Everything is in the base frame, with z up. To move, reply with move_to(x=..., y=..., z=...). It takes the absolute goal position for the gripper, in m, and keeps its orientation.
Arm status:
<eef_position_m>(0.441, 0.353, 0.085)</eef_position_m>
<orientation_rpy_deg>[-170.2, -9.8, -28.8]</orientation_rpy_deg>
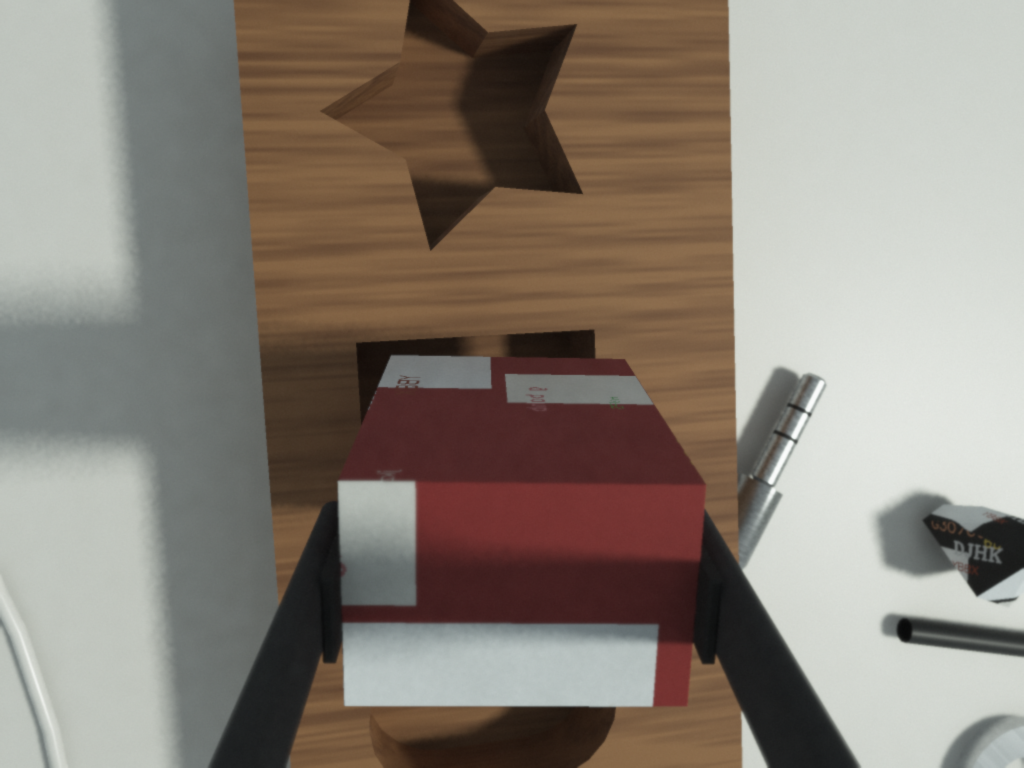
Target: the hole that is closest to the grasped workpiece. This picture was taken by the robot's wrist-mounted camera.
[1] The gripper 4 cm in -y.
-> move_to(x=0.441, y=0.313, z=0.085)
